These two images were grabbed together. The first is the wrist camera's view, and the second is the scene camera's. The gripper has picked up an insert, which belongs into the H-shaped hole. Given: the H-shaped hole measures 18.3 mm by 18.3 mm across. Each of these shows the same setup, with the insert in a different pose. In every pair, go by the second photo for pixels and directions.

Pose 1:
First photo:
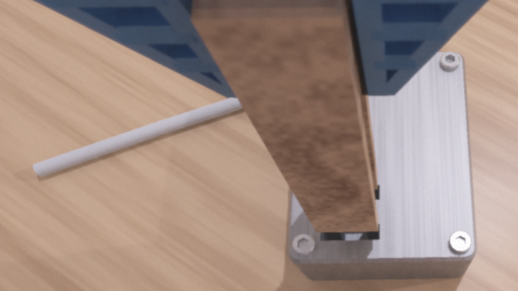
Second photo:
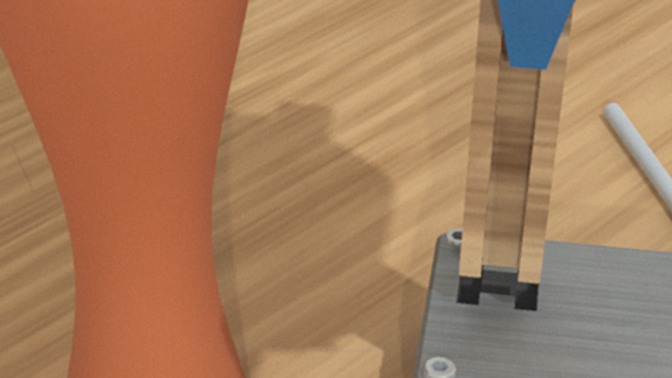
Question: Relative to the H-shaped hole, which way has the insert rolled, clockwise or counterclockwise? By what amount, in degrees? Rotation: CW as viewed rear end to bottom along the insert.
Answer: 0°
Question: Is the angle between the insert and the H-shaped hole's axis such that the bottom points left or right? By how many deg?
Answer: 0°
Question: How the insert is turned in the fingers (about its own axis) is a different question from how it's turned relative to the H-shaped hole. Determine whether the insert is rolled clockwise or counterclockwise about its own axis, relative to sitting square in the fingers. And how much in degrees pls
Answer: 0°
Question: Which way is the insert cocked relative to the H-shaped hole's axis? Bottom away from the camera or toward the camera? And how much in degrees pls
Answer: 0°
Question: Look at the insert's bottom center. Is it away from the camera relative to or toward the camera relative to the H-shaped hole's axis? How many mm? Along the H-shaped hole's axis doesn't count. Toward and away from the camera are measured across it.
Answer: 0.0 mm
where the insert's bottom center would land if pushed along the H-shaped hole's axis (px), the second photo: (499, 282)
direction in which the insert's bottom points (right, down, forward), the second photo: [0.01, 0.78, 0.62]

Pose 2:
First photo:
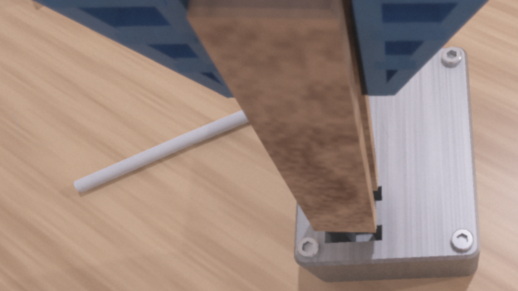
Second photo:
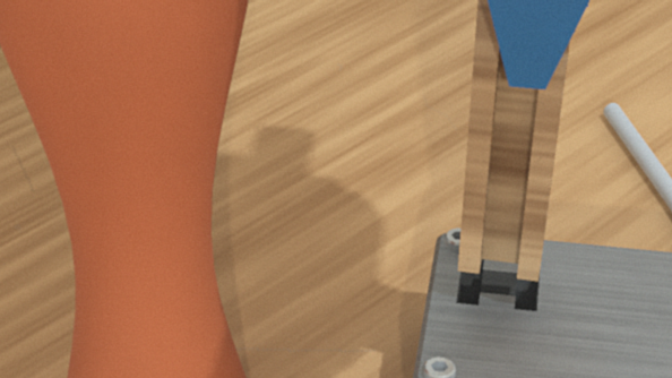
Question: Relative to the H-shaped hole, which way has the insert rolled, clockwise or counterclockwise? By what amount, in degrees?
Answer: 2° clockwise
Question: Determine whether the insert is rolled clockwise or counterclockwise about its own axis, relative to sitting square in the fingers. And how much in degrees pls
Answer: 2° clockwise
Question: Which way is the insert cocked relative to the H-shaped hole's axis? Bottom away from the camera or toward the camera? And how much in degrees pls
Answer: 7° away
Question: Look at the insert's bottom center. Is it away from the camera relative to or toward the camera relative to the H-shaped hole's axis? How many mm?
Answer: 0.1 mm toward
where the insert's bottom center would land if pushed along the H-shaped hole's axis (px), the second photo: (499, 282)
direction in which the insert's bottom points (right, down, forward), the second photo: [0.02, 0.70, 0.71]
